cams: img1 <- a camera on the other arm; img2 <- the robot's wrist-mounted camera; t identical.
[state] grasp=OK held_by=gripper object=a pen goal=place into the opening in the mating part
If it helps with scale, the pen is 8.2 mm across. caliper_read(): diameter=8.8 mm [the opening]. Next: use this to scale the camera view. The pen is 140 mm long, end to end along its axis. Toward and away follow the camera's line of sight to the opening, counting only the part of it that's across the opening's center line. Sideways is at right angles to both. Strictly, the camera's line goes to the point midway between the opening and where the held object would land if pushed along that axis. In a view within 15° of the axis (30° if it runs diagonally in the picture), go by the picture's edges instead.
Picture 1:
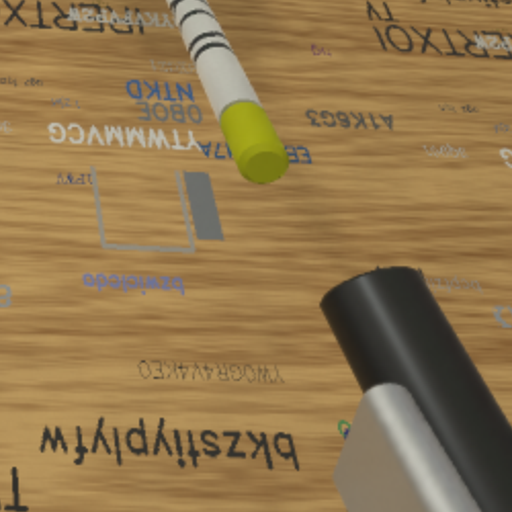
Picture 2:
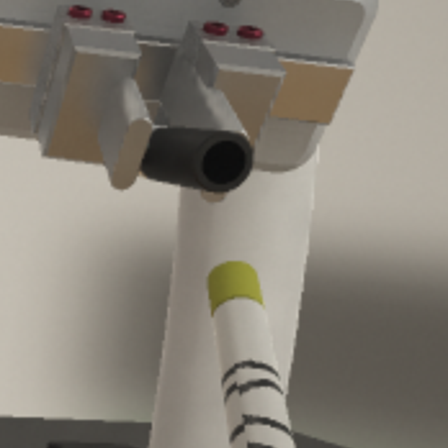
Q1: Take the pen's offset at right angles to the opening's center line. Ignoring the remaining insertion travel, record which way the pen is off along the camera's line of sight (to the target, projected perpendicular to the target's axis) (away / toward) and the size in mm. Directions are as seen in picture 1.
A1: Away, 20.4 mm
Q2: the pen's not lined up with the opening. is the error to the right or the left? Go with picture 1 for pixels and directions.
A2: to the left
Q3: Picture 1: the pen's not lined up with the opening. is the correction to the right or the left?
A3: to the right
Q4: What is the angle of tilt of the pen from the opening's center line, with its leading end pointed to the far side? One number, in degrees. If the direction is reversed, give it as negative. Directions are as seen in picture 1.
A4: -28
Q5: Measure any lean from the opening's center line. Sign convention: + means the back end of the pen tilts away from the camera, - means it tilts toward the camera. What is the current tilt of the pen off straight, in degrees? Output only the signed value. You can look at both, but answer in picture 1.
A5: +28
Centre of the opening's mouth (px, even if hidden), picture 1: (367, 287)
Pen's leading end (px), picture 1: (265, 167)
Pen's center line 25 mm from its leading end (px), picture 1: (226, 85)
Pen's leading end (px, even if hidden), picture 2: (231, 277)
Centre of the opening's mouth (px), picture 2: (223, 162)
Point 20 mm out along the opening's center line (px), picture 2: (279, 170)
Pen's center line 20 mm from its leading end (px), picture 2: (242, 337)
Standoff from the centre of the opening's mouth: 27.0 mm
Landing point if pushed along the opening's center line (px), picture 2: (164, 254)
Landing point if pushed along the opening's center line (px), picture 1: (353, 338)
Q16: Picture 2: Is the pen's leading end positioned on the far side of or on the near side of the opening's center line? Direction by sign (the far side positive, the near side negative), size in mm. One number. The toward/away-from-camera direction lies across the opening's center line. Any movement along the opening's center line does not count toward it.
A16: -5.2
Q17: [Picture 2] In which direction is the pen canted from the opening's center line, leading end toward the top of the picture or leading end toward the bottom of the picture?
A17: Up
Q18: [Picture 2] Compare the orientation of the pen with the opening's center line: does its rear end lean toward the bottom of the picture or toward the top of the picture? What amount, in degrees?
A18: Down, 24°
